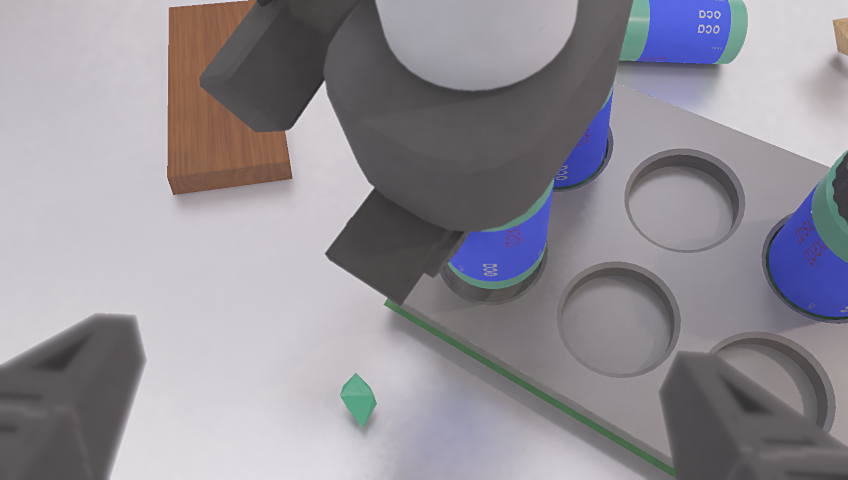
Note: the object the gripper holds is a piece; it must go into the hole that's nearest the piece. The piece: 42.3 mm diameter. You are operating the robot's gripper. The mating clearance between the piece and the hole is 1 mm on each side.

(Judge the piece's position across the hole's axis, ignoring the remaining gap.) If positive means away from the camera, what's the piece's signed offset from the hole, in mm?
-2.3 mm
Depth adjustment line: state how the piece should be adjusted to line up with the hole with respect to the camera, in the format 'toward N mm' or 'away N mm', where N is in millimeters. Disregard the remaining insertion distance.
away 2.3 mm
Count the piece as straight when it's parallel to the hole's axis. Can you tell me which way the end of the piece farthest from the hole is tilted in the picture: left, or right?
Right
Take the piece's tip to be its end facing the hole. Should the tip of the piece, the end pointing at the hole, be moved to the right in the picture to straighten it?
Yes
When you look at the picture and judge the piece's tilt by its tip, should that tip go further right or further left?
The tip should go further right.
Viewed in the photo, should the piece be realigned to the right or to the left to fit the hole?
Left
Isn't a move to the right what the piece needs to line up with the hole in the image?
No
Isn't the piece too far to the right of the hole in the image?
Yes
